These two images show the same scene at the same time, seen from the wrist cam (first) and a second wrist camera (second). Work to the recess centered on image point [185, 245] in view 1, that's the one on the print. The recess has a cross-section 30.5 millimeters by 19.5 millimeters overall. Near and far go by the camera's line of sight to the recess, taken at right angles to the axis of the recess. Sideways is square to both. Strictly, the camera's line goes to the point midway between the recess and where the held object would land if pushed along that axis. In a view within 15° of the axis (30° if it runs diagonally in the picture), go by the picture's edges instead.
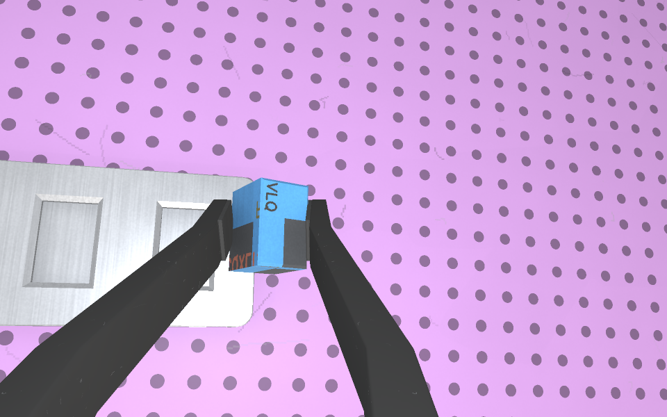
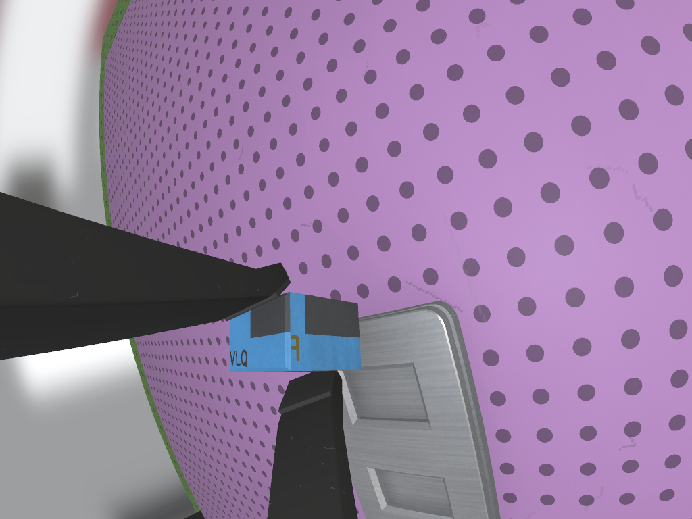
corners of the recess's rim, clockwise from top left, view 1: [161, 205], [213, 208], [208, 285], [155, 284]
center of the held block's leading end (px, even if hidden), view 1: [252, 233]
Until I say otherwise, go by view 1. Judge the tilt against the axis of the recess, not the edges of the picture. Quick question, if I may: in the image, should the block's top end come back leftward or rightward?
It should come back 20.2° leftward.
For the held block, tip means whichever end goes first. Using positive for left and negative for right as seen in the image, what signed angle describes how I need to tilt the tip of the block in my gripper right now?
-20.2°
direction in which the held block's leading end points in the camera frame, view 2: [0.70, 0.20, 0.69]
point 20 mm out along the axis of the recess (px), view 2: [339, 425]
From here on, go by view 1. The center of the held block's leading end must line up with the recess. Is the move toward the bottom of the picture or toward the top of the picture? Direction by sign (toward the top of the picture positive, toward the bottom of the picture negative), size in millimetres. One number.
-3.5
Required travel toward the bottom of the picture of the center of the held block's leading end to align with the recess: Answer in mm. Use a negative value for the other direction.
+3.5
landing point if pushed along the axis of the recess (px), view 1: [250, 239]
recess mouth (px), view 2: [379, 398]
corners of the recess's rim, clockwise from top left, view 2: [339, 373], [409, 368], [425, 424], [354, 420]
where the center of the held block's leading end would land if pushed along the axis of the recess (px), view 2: [351, 329]
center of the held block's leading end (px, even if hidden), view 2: [325, 341]
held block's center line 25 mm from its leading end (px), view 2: [255, 336]
